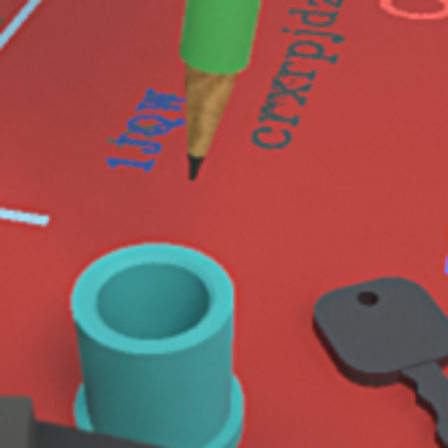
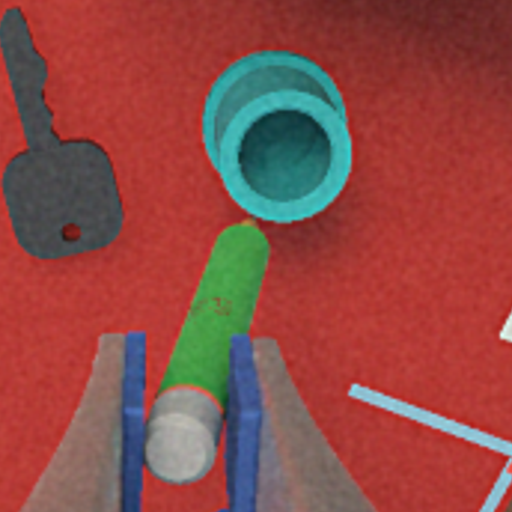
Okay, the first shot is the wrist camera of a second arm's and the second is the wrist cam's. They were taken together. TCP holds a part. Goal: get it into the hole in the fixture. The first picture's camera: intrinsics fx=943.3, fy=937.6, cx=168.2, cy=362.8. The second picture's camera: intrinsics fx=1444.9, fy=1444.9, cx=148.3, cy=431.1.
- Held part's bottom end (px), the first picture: [192, 179]
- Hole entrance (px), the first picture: [152, 295]
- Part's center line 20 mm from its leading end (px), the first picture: [216, 43]
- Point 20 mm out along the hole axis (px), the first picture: [145, 180]
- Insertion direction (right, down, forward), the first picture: [0.03, 0.68, 0.73]
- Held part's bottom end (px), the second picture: [252, 218]
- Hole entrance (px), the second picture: [285, 157]
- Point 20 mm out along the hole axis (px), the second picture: [296, 187]
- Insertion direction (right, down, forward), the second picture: [0.00, -0.42, 0.91]
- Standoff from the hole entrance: 14.8 mm
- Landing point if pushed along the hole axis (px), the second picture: [246, 194]
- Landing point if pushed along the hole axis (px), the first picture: [193, 261]
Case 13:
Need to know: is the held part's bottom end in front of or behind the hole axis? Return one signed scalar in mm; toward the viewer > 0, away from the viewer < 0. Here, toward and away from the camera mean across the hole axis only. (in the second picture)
-4.3
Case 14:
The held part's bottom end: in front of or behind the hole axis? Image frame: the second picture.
Behind
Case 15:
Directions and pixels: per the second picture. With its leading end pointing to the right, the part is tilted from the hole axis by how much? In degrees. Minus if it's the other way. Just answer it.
9
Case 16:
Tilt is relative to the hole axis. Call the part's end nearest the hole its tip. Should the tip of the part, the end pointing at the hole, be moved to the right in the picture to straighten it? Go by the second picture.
No
